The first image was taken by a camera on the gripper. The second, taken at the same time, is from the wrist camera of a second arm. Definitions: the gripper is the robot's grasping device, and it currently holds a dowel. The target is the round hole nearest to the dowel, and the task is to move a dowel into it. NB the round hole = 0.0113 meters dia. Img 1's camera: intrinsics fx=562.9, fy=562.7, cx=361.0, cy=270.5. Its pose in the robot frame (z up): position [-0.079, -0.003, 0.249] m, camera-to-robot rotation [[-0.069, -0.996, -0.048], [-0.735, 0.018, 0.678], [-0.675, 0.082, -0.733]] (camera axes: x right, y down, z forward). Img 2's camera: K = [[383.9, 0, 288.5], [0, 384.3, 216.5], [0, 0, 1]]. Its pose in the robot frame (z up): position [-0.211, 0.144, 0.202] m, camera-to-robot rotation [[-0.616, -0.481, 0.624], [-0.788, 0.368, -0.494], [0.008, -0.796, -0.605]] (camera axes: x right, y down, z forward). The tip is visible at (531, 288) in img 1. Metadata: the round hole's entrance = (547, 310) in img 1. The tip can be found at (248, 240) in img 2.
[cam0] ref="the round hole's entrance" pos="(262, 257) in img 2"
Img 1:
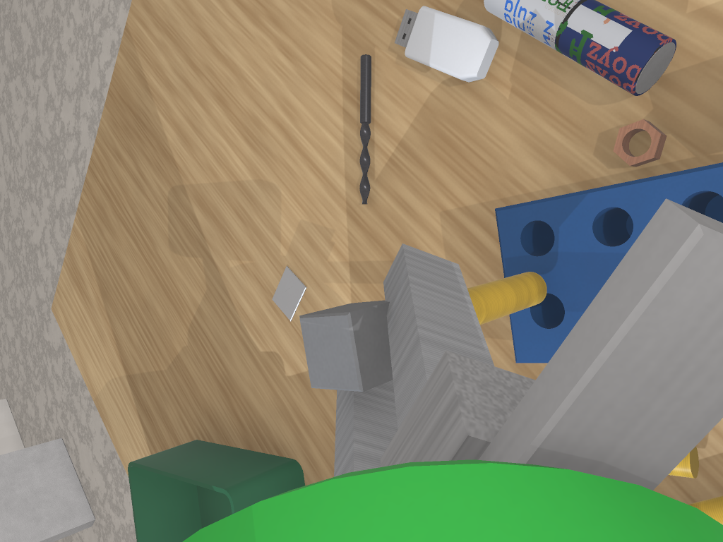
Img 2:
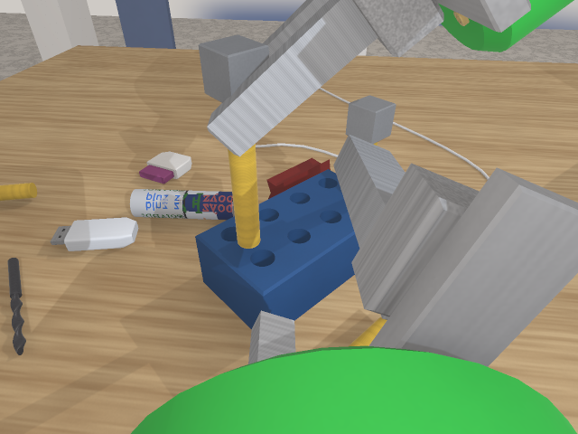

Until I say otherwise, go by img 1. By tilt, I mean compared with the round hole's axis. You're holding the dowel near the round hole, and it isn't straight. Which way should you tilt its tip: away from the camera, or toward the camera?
away
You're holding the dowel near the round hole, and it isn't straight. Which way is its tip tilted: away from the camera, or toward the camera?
toward
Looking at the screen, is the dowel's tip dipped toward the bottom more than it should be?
No
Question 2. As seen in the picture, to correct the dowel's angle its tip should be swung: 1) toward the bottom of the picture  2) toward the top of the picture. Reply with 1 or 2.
1
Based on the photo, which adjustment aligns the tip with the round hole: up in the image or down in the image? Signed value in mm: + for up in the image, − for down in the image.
-8.0
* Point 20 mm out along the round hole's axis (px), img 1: (517, 320)
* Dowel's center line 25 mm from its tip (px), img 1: (487, 302)
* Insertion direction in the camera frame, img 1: [0.67, -0.08, 0.73]
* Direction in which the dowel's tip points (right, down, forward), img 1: [0.70, -0.13, 0.71]
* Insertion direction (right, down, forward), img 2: [-0.01, 0.80, 0.61]
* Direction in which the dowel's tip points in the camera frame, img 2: [-0.01, 0.76, 0.65]
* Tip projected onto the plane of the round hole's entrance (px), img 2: (249, 250)
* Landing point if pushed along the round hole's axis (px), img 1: (539, 286)
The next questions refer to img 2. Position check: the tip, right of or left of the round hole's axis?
Left
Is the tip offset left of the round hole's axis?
Yes
